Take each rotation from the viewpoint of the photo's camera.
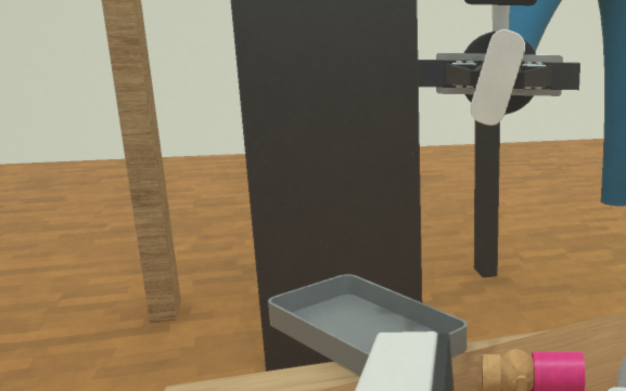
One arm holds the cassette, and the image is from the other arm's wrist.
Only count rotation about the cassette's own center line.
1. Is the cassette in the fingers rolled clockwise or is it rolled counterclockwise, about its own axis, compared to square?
Clockwise
